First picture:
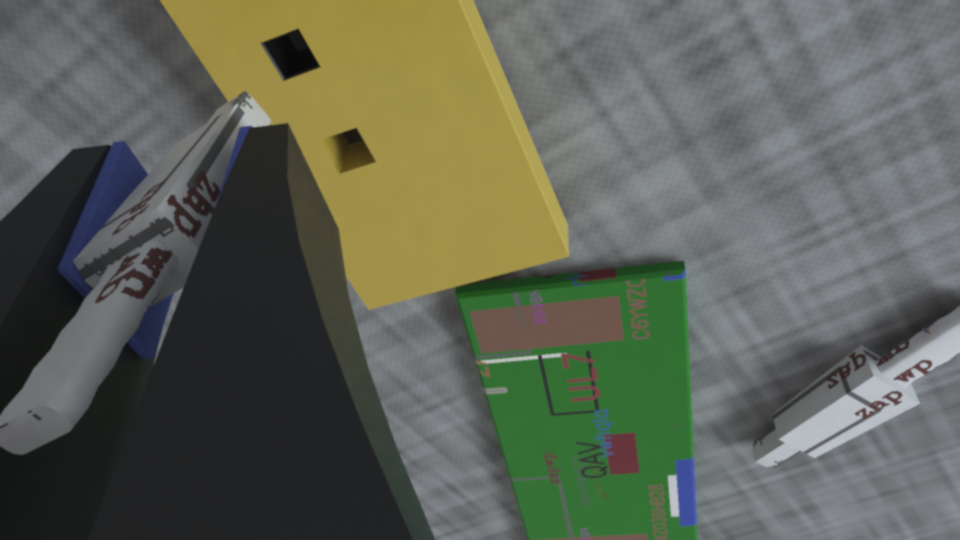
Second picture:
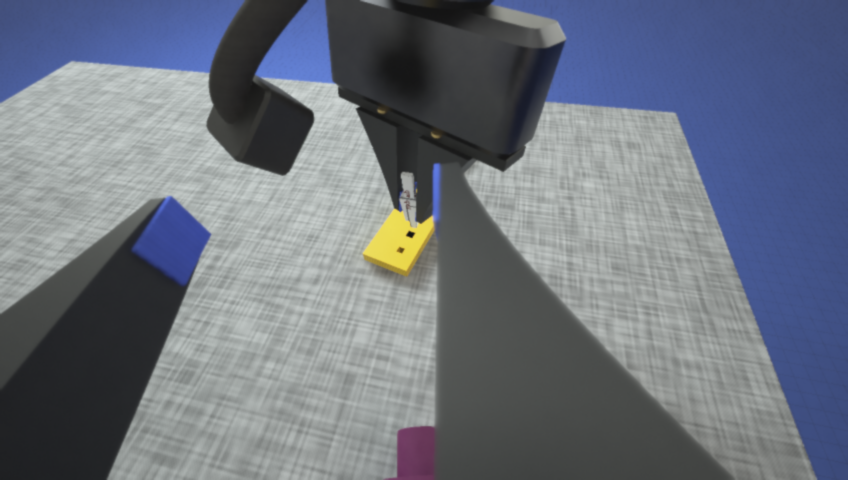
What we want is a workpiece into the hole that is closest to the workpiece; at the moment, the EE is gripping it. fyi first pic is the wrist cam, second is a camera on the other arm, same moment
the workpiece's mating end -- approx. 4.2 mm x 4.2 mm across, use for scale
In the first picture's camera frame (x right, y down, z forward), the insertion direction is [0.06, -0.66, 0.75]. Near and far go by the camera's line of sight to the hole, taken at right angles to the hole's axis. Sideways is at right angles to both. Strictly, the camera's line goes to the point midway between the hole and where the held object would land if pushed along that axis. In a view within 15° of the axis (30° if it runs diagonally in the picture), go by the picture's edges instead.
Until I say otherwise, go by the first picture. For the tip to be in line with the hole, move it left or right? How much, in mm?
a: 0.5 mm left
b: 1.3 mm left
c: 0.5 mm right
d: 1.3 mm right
d
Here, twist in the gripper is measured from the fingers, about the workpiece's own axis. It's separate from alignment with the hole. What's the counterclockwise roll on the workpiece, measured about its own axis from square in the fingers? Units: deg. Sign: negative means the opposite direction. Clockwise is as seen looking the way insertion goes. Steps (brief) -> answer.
Across its tip, its midline runs from [240, 99] to [256, 117]
Square in the fingers, that would run from [244, 97] to [252, 119]
So it's rolled about 24° counterclockwise
=> +24
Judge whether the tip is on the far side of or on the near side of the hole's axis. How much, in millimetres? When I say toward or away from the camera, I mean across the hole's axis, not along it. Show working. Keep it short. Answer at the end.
The first picture: tip at [248, 108], hole at [290, 55]
The second picture: tip at [414, 226], hole at [410, 234]
Let g be the gap along the axis, d the offset away from the first picture's camera, and s the offset to the right in the first picture
s ≈ -1.3 mm
In the first picture it looks 7.5 mm out along the axis: 0.51 g + 0.86 d + 0.01 s = 7.5
In the second picture it looks 5.0 mm out along the axis: 0.62 g + 0.04 d + 0.78 s = 5.0
Solving: g = 9.5 mm, d = 3.1 mm
=> far side, 3.1 mm
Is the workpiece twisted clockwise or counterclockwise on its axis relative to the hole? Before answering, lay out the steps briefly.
Across its tip, its midline runs from [240, 99] to [256, 117]
Matched to the hole, that would run from [242, 98] to [254, 118]
So it's rolled about 11° counterclockwise
=> counterclockwise
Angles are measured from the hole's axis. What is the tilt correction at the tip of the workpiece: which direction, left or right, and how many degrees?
Left, 3°
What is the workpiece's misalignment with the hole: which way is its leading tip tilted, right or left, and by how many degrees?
Right, 3 degrees
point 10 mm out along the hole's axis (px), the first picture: [269, 96]
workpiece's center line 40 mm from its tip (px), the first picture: [82, 354]
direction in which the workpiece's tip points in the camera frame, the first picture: [0.08, -0.61, 0.79]
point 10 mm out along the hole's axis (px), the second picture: [409, 224]
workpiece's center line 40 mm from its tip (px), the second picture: [408, 183]
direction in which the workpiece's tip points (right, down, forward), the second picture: [0.06, 0.56, 0.82]
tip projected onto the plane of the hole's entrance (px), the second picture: [415, 235]
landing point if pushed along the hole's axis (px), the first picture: [270, 69]
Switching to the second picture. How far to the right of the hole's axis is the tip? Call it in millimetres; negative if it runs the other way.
+3.2
